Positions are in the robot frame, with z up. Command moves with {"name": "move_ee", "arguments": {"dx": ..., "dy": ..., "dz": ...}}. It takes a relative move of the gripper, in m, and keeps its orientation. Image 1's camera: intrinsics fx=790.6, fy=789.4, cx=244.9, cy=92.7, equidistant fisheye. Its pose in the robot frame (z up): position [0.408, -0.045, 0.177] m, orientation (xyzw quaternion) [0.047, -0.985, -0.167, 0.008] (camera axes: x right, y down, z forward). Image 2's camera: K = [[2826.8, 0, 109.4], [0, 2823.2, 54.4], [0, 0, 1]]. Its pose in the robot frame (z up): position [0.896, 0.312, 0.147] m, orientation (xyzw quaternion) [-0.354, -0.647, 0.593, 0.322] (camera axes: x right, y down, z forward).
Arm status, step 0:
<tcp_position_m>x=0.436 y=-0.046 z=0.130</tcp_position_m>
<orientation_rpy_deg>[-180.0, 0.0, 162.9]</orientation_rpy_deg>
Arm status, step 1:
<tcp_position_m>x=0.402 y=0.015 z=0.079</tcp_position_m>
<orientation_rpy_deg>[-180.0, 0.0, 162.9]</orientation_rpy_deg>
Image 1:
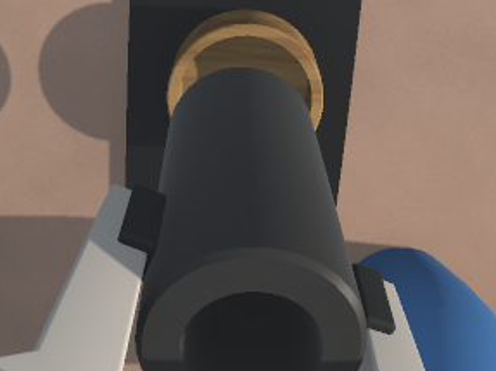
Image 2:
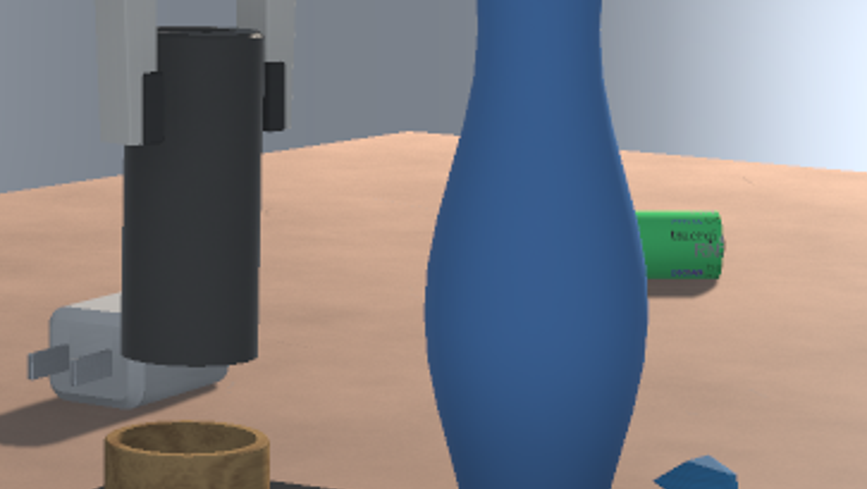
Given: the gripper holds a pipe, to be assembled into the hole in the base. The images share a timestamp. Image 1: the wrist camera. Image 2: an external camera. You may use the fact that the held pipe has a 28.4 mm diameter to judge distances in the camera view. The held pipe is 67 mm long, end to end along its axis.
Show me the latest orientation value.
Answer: [-180.0, 0.0, 162.9]
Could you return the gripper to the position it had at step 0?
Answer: {"name": "move_ee", "arguments": {"dx": 0.034, "dy": -0.061, "dz": 0.051}}
